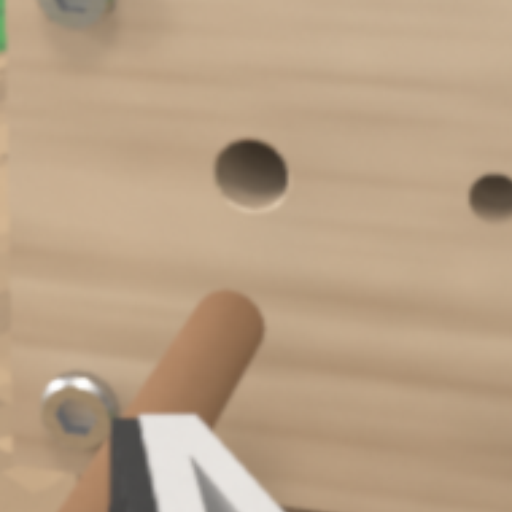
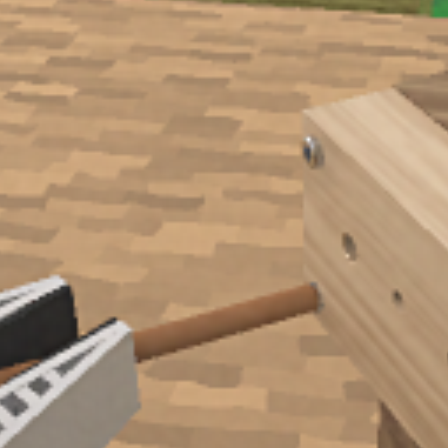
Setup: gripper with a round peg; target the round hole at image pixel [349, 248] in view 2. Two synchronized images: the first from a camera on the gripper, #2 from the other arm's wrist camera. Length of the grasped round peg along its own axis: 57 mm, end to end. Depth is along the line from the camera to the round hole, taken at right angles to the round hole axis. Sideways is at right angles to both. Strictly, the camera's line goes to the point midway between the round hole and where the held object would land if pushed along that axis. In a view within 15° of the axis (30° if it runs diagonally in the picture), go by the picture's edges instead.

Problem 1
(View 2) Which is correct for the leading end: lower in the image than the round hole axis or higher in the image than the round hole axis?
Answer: lower
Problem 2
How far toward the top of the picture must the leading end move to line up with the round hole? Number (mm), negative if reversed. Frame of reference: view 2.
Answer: 6.2
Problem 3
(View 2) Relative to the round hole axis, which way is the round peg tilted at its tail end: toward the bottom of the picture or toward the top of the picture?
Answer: up
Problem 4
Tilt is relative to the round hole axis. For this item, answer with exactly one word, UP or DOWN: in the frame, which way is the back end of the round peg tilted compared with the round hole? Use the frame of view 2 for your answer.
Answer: UP
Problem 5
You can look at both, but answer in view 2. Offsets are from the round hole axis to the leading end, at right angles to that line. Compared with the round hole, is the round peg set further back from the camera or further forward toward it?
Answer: Further back
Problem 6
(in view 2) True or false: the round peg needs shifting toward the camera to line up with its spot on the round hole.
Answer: True
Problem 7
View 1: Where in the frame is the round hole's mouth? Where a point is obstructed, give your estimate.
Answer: (251, 175)
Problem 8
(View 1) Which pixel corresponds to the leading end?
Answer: (231, 320)
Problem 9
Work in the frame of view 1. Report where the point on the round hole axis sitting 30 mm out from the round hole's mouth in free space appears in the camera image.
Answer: (144, 349)
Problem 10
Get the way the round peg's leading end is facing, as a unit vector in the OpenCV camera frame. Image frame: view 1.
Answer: [0.36, -0.18, 0.92]
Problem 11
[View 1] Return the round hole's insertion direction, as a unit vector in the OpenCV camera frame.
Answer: [0.34, -0.21, 0.92]
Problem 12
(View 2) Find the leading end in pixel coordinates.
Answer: (315, 296)
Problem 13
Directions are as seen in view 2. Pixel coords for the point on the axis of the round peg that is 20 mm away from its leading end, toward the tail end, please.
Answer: (207, 327)
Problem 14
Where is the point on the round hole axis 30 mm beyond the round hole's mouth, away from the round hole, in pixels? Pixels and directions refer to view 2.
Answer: (185, 298)
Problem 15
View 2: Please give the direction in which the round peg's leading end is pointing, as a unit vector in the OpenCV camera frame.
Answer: [0.88, -0.22, 0.42]
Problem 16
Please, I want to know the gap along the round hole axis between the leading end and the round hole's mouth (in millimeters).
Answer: 6.6
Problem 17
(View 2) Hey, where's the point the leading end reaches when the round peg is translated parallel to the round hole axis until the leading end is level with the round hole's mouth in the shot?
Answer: (348, 285)
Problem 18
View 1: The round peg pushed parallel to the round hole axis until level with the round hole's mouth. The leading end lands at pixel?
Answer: (250, 284)
